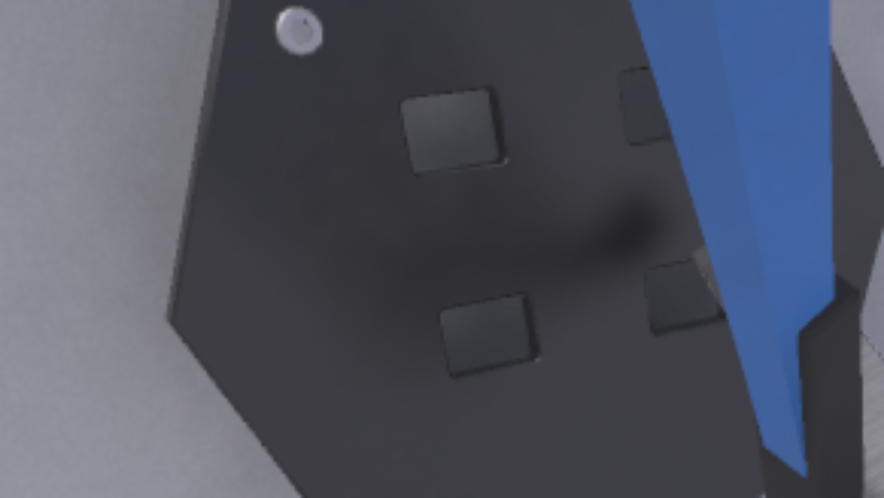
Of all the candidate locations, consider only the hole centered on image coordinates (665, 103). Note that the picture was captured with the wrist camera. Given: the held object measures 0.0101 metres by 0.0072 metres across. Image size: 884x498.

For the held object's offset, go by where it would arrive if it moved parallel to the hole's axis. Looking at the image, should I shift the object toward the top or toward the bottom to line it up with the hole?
Shift it toward the top of the image.
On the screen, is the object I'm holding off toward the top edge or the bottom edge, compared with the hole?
bottom
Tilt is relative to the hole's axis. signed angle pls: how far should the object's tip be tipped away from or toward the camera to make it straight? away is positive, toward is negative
-6°
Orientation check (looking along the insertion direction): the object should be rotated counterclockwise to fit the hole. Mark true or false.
False
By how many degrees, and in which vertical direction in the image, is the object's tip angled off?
19° up
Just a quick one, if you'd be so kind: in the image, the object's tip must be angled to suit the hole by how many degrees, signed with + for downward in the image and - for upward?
+19°
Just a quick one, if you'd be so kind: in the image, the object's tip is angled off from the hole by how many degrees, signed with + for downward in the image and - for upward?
-19°
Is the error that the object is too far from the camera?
Yes
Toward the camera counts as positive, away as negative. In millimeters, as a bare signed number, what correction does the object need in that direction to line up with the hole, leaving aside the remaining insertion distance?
6
